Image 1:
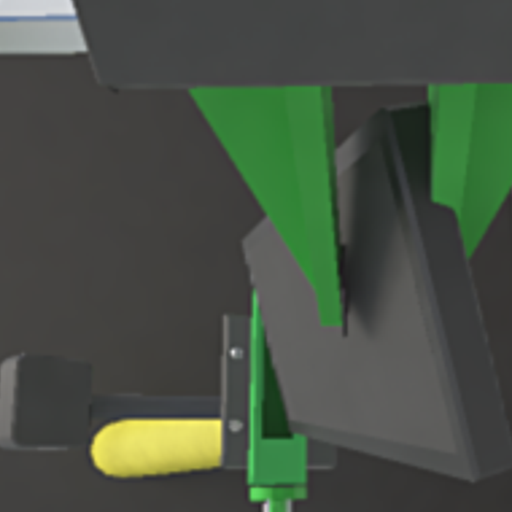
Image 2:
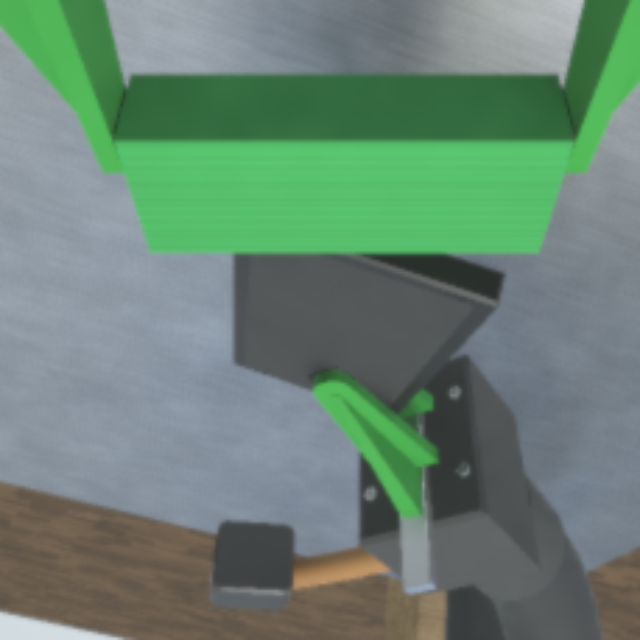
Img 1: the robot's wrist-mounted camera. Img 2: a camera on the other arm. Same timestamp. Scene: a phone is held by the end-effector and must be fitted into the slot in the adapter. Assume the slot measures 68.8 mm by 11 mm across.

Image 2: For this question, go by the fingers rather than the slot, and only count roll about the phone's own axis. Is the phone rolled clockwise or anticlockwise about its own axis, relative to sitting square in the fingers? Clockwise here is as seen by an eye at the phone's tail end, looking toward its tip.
anticlockwise
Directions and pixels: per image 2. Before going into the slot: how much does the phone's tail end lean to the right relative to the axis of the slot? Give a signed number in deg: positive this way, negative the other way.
-8
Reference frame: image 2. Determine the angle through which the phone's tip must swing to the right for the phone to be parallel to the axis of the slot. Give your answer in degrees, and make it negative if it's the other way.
-8
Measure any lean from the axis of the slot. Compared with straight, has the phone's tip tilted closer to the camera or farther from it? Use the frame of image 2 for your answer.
Closer to the camera.
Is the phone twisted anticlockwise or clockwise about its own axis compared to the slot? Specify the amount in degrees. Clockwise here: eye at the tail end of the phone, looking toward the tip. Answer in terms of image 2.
anticlockwise, 16°
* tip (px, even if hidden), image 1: (278, 334)
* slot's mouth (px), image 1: (278, 340)
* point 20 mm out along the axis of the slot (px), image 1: (278, 329)
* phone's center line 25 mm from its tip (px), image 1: (296, 329)
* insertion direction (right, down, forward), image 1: [-0.13, 0.18, 0.98]
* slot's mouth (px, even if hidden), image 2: (369, 223)
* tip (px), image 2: (371, 244)
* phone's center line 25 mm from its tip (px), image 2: (357, 280)
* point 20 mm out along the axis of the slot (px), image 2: (367, 271)
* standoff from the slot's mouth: 8.5 mm
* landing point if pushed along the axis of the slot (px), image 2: (372, 223)
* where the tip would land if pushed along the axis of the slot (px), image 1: (278, 338)
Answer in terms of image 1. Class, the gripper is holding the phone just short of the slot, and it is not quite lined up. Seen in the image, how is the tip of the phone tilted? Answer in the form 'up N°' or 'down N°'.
up 7°
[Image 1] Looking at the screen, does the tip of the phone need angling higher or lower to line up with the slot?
Lower
